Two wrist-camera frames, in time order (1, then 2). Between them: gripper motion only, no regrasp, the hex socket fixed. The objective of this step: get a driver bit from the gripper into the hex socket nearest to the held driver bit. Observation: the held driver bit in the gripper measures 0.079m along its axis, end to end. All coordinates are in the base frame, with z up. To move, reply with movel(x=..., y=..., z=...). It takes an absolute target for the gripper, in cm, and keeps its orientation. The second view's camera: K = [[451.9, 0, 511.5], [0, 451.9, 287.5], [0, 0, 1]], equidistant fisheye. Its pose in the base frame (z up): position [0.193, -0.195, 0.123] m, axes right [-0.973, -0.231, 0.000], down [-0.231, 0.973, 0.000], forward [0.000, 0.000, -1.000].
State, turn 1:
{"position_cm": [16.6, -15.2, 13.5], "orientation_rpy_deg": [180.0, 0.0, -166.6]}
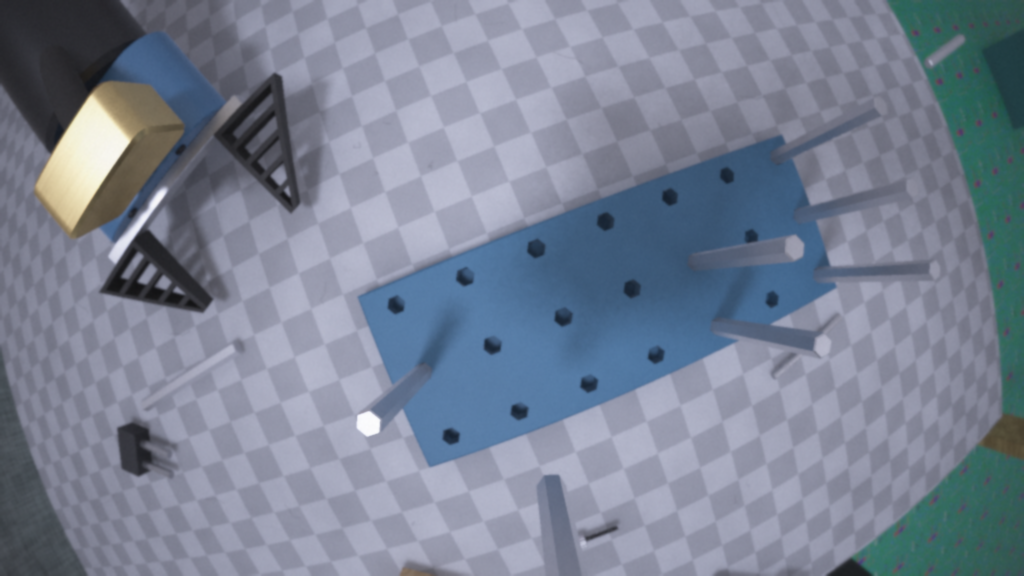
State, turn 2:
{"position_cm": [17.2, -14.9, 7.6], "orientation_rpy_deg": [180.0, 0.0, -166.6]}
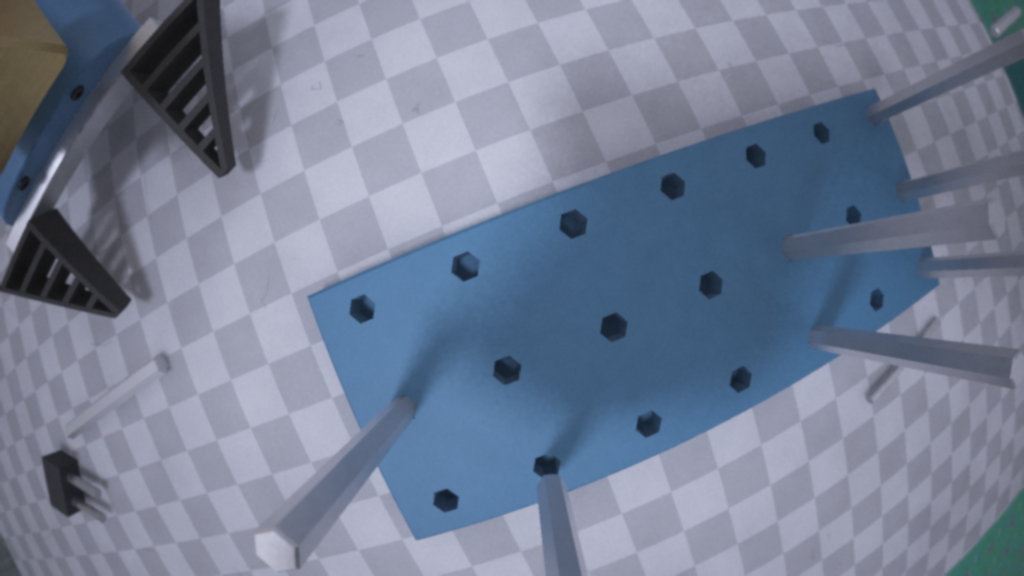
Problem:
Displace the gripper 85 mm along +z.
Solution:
movel(x=17.2, y=-14.9, z=16.1)

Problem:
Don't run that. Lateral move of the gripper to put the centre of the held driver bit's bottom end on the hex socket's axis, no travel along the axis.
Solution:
movel(x=17.3, y=-15.0, z=7.6)

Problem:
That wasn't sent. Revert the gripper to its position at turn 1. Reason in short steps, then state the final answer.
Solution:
Now at [17.2, -14.9, 7.6]
Move by [-0.6, -0.3, 5.9]
x: 17.2 - 0.6 = 16.6
y: -14.9 - 0.3 = -15.2
z: 7.6 + 5.9 = 13.5
Final answer: movel(x=16.6, y=-15.2, z=13.5)

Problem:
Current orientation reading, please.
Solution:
[180.0, 0.0, -166.6]
